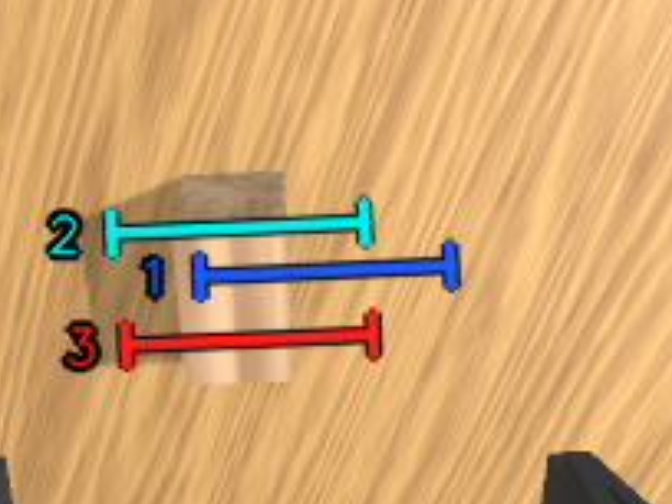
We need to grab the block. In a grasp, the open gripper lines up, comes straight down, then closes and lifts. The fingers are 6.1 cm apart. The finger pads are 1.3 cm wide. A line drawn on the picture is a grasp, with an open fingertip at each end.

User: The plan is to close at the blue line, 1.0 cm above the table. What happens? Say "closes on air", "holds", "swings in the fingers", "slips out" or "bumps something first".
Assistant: bumps something first
